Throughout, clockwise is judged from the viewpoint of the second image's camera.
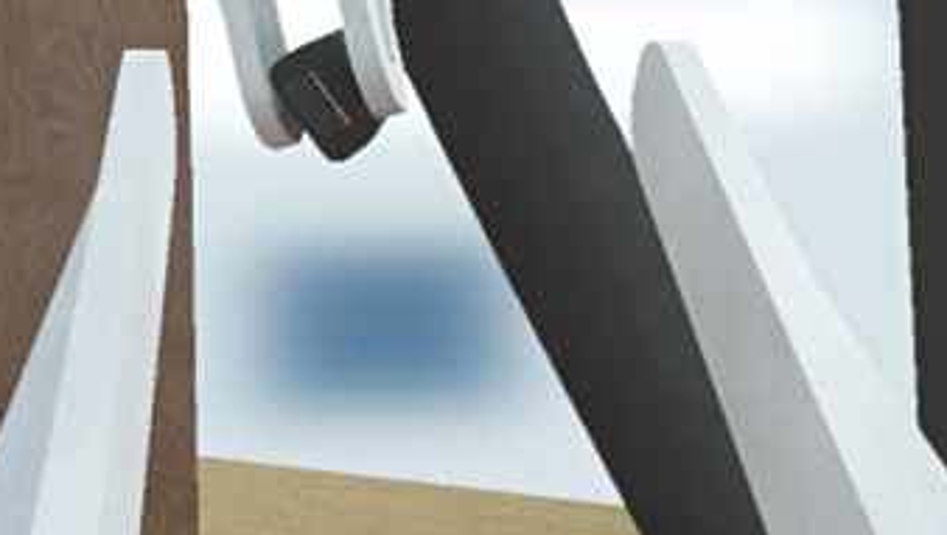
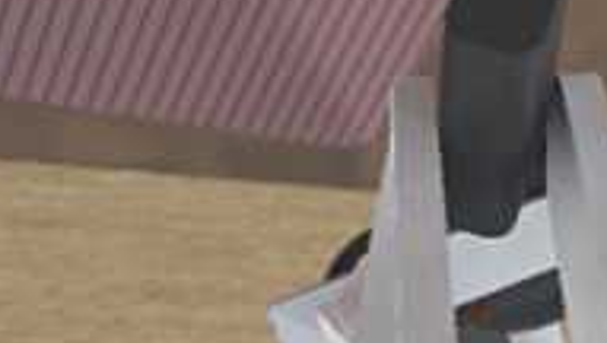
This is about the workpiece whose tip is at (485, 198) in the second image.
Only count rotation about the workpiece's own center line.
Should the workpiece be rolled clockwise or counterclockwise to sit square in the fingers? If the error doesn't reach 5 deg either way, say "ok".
Counterclockwise
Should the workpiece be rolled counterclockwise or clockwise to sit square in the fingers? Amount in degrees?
Counterclockwise, 20 deg
